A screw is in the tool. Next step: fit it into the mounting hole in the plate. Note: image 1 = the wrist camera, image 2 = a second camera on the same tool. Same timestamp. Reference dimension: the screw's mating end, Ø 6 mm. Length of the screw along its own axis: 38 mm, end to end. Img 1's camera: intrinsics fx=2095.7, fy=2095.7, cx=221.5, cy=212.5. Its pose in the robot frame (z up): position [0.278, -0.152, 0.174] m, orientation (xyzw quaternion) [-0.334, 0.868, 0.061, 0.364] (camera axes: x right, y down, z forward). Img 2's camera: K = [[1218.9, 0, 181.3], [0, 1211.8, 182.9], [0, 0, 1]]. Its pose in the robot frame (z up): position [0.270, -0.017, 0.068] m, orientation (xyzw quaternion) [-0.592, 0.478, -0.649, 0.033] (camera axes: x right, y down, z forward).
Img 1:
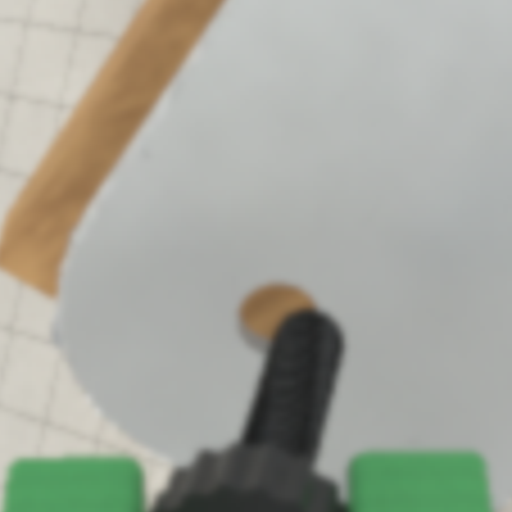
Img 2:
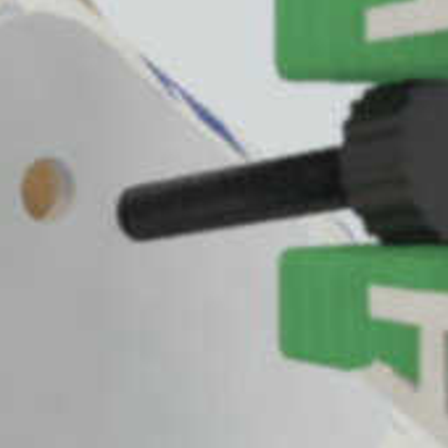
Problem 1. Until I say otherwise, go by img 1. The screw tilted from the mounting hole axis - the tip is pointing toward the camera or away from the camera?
away
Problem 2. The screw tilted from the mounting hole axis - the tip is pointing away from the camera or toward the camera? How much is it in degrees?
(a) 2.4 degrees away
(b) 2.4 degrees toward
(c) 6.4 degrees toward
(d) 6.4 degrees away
a
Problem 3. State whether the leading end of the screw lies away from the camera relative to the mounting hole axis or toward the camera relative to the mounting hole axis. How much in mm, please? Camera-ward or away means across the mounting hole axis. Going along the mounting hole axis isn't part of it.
3 mm toward
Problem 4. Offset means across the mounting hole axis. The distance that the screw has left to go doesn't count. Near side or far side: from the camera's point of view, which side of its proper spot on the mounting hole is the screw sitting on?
Near side
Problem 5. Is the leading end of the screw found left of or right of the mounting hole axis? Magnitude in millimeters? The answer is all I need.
3 mm right
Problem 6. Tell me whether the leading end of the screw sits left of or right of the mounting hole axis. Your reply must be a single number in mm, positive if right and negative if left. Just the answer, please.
3
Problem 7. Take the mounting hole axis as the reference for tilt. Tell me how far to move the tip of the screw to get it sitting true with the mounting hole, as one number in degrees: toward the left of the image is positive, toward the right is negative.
8.0°
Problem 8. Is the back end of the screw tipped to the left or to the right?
left
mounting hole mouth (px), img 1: (278, 320)
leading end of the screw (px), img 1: (309, 339)
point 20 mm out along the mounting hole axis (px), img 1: (280, 435)
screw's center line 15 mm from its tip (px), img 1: (285, 423)
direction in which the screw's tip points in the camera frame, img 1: [0.16, -0.37, 0.92]
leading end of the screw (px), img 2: (135, 214)
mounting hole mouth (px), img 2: (48, 190)
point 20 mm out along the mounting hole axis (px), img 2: (178, 191)
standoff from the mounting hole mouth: 10 mm
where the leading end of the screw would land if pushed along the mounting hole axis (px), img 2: (73, 212)
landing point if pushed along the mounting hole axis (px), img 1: (306, 285)
